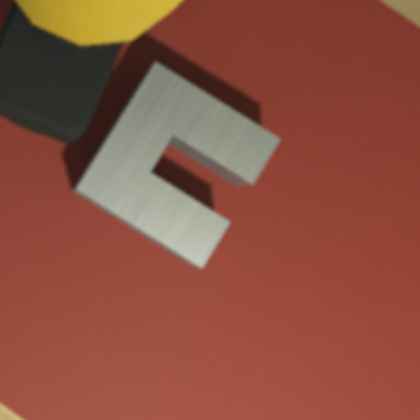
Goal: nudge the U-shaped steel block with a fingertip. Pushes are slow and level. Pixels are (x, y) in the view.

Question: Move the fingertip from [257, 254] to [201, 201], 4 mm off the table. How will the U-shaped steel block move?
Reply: It slides along with almost no turn.
